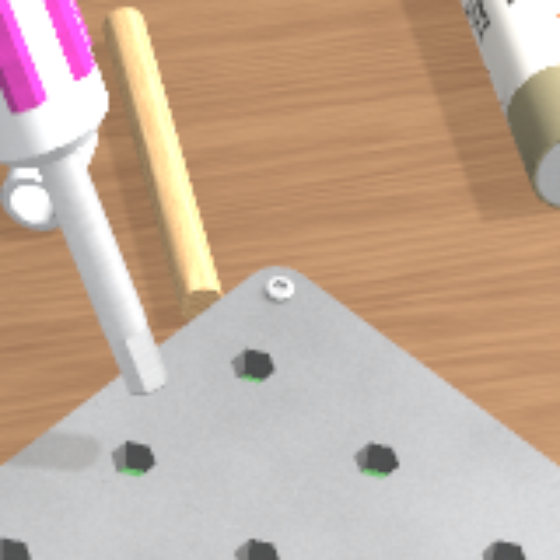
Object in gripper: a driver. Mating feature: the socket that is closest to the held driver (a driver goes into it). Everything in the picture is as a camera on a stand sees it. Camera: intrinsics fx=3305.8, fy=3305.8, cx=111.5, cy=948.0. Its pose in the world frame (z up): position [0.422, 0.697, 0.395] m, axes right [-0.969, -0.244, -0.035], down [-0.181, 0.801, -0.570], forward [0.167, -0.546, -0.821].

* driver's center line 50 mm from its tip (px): [29, 87]
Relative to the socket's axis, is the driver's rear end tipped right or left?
left
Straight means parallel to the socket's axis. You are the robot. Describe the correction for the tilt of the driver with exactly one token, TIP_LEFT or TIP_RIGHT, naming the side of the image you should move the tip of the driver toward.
TIP_LEFT
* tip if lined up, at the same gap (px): [136, 407]
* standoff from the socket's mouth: 12.2 mm
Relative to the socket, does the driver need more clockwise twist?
No.
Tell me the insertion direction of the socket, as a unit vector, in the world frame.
[0.09, -0.05, -0.99]
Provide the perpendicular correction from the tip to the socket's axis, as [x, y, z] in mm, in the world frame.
[0.8, 4.5, -0.2]
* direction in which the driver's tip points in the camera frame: [0.35, 0.75, 0.56]
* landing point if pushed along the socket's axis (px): [145, 437]
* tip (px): [149, 385]
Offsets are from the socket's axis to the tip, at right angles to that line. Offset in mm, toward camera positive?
-4.3 mm
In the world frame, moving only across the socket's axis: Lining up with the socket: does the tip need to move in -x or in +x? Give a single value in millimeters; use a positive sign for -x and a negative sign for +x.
-0.8
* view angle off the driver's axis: 64 deg
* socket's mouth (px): [133, 458]
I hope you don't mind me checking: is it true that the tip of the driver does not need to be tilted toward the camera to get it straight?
Yes
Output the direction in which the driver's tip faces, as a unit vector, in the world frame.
[-0.38, 0.21, -0.90]
